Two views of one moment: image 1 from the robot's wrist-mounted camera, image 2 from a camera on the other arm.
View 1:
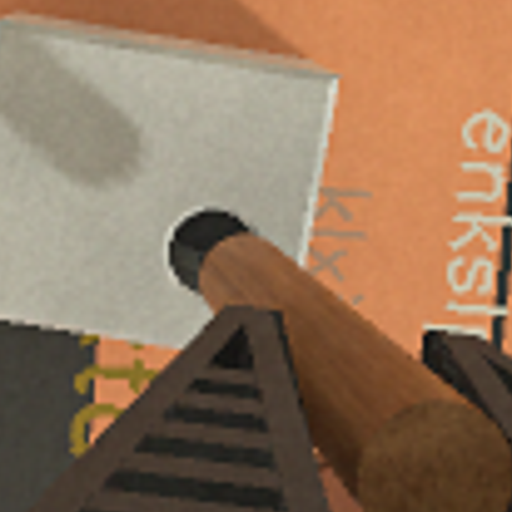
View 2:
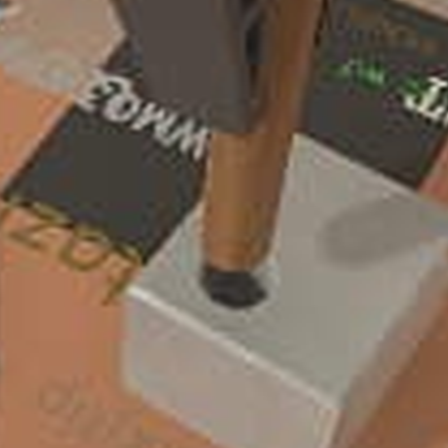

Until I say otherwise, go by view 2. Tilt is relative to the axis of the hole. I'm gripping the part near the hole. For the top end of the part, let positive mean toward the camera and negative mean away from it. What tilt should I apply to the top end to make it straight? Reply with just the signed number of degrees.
-6
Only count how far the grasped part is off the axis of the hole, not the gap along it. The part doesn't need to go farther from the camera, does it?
Yes, it does.
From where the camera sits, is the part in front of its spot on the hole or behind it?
in front
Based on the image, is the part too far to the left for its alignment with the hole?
Yes
